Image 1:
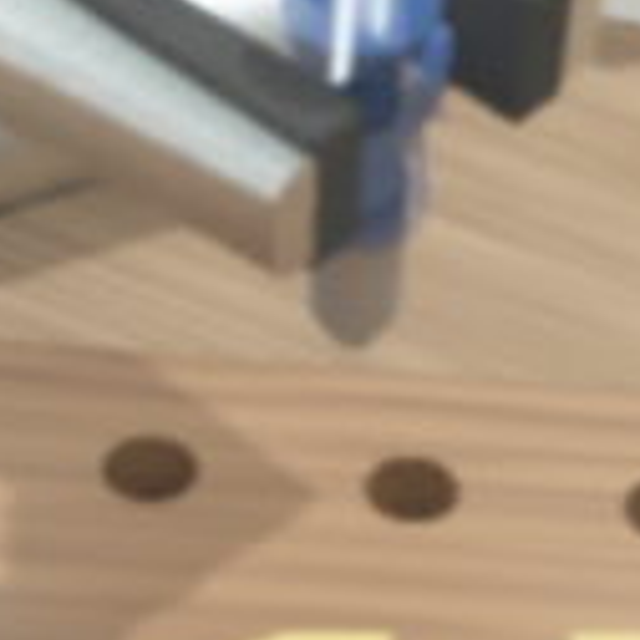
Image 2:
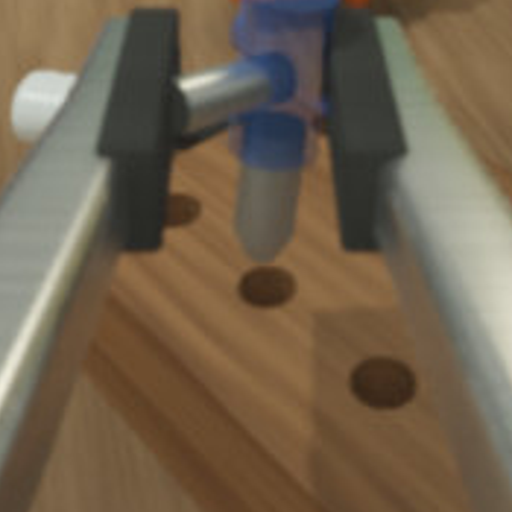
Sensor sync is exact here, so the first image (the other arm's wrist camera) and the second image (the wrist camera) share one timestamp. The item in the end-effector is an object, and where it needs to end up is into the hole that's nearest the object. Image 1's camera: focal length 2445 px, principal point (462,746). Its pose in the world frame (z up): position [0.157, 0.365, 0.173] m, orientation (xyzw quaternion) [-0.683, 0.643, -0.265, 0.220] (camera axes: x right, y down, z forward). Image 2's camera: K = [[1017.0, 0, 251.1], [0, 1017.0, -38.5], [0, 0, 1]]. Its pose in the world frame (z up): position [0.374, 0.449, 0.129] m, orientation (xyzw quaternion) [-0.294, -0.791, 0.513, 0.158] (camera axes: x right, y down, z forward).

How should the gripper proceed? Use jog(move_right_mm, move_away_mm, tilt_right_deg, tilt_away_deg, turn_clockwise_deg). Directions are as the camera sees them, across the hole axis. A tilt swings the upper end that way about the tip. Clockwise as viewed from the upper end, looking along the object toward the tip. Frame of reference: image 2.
jog(0.6, 7.7, -8, -5, 0)
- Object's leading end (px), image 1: (354,331)
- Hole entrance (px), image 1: (412,489)
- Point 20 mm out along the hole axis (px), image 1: (428,306)
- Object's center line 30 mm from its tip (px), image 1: (359,59)
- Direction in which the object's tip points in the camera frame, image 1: [-0.05, 0.51, 0.86]
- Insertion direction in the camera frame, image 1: [-0.08, 0.64, 0.76]
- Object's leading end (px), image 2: (261,254)
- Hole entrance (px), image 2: (267,286)
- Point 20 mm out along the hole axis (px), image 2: (260,168)
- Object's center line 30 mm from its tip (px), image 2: (285,38)
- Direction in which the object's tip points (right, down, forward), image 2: [-0.09, 0.94, 0.34]
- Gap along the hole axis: 12.4 mm
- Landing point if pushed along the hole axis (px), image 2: (265,328)
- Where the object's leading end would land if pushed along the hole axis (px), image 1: (347,443)
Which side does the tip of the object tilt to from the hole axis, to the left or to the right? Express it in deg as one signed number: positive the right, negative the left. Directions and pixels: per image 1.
1
